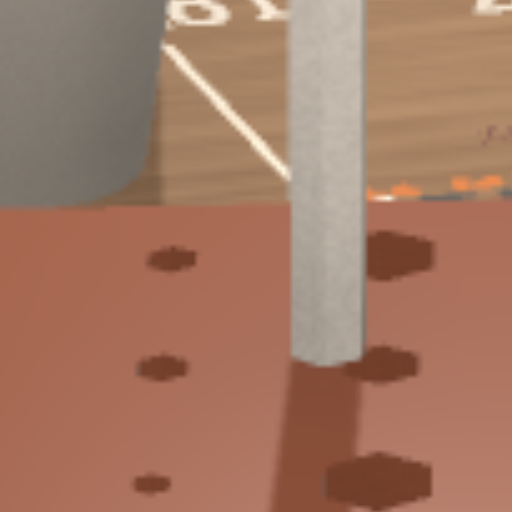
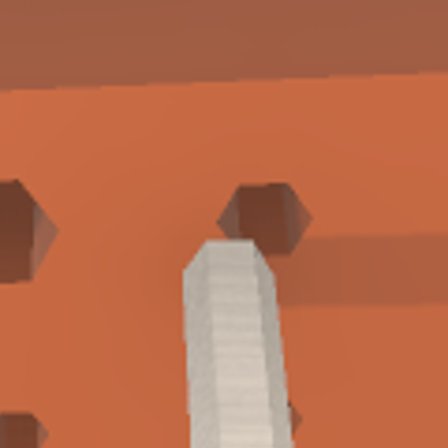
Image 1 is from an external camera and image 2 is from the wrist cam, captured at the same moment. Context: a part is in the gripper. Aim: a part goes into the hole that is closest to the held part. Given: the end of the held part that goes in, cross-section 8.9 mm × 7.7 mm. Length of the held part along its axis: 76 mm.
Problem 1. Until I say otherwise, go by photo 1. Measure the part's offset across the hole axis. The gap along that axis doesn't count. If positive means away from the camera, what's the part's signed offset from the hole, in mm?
+3.8 mm
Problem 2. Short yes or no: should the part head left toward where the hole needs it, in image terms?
No
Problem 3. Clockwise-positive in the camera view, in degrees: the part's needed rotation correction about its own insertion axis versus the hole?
-5°
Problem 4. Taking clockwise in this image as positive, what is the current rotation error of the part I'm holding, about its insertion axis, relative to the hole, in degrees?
+5°
